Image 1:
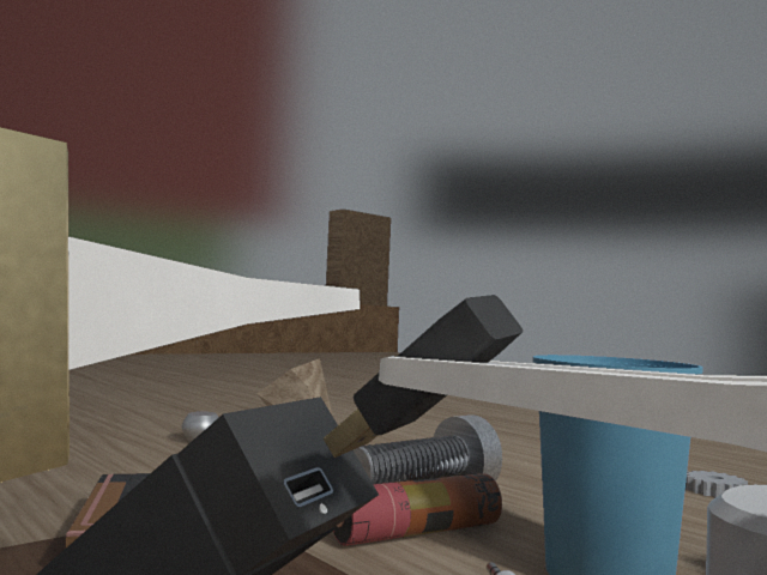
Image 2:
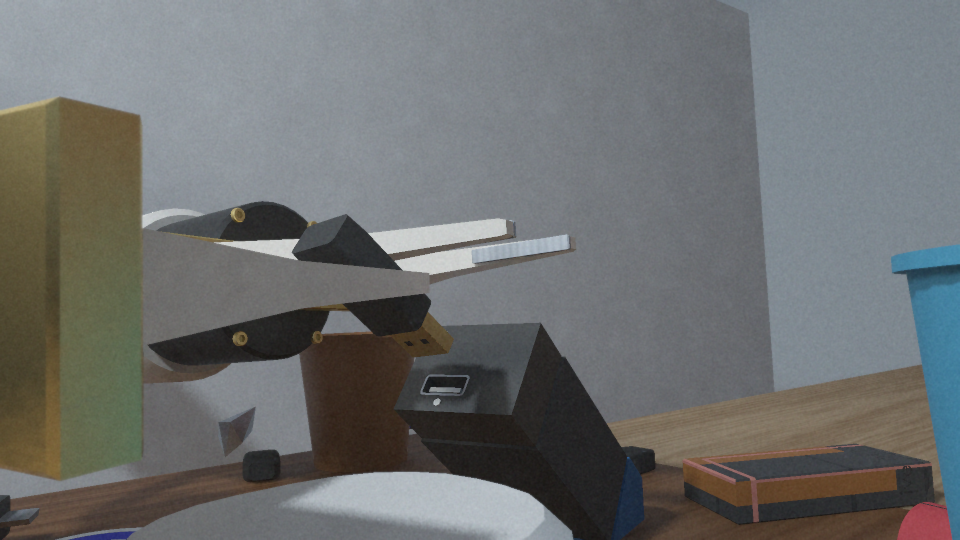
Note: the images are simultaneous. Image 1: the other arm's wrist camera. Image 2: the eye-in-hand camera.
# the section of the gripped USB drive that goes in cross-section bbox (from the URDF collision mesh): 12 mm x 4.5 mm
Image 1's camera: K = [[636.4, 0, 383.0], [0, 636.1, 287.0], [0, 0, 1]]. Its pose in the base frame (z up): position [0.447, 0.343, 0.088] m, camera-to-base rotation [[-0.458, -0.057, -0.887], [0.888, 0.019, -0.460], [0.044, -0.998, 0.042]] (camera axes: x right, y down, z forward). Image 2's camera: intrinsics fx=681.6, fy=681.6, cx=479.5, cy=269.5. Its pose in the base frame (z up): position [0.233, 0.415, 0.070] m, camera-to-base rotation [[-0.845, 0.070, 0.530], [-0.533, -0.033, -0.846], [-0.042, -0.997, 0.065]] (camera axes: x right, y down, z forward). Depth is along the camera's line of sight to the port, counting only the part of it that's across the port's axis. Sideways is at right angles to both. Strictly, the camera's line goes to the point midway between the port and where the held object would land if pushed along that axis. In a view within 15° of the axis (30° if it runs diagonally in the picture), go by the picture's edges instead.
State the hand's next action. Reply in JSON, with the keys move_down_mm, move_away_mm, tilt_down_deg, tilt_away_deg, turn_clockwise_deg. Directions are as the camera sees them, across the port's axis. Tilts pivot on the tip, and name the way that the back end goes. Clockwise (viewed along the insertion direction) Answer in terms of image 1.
{"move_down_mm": 2.6, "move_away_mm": -2.6, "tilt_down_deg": 2, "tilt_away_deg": 8, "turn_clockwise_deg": 0}
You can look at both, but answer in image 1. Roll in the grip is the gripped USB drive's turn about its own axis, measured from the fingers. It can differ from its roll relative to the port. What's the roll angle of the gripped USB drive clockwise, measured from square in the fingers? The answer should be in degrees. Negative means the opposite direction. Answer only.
+0.1
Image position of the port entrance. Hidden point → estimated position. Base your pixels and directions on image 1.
x=309, y=486
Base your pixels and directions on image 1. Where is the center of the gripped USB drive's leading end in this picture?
x=346, y=441
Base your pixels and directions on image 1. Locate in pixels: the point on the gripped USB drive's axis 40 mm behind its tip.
x=486, y=323
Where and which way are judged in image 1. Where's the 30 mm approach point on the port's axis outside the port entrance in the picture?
x=415, y=404
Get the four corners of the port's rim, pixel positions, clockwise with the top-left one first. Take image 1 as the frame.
x=285, y=482, x=319, y=469, x=331, y=490, x=297, y=504
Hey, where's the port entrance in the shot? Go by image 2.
x=444, y=385
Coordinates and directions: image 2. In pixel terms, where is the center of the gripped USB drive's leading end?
x=433, y=348
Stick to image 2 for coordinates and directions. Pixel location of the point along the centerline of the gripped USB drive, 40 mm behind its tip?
x=326, y=241
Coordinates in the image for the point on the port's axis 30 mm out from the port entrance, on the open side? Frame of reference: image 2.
x=383, y=312
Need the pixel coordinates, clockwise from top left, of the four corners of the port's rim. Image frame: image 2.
x=428, y=376, x=468, y=377, x=461, y=394, x=421, y=392
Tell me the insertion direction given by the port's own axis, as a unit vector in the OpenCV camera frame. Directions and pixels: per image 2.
[0.44, 0.66, 0.61]
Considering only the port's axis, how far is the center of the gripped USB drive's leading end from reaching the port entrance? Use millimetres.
11.6 mm
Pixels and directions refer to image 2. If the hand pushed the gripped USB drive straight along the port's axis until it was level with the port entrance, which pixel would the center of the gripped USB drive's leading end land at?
x=455, y=375
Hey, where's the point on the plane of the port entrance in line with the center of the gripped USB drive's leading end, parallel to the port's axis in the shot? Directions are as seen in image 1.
x=307, y=471
